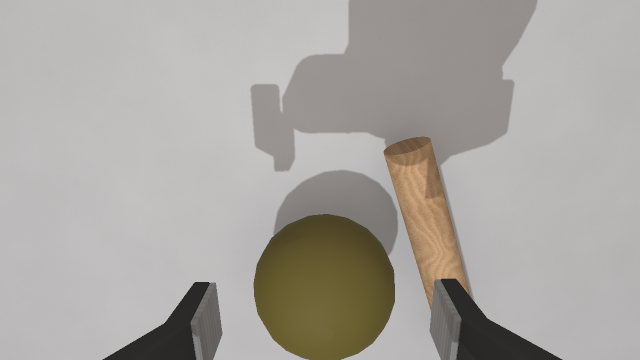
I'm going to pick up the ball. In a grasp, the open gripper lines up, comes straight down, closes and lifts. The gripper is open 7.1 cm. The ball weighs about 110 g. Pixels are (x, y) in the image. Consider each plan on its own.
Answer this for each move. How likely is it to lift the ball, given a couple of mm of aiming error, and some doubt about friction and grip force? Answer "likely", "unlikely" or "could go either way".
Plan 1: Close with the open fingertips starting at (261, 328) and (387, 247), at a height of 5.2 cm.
could go either way
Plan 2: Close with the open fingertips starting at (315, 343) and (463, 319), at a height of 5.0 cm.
unlikely
